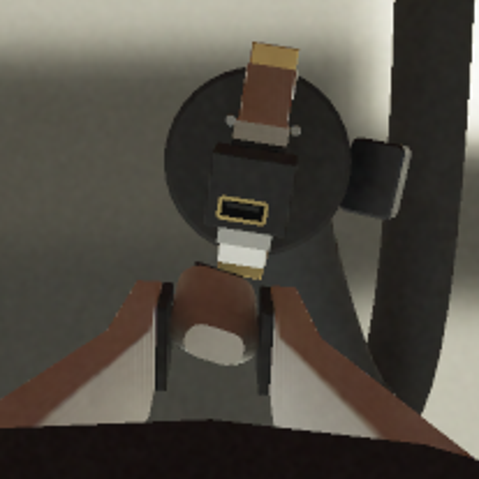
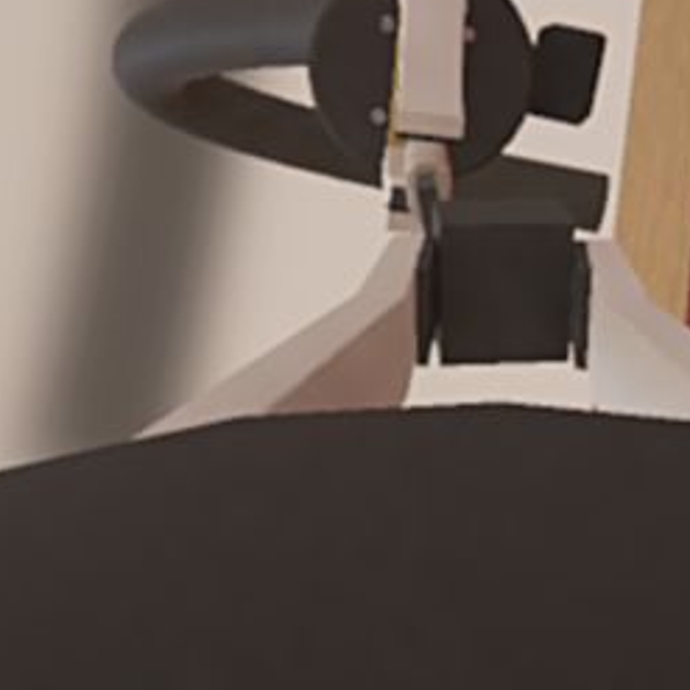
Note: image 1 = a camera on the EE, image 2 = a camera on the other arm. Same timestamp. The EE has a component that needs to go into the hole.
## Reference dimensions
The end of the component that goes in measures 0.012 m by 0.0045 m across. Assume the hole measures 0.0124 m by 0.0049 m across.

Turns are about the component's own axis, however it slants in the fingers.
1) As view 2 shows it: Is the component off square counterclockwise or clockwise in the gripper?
counterclockwise
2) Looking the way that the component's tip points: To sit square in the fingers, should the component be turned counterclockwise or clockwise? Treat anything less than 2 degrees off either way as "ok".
counterclockwise
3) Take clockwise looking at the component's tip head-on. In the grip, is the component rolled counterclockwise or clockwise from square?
counterclockwise
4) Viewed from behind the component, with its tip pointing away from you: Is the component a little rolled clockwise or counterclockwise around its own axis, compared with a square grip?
clockwise
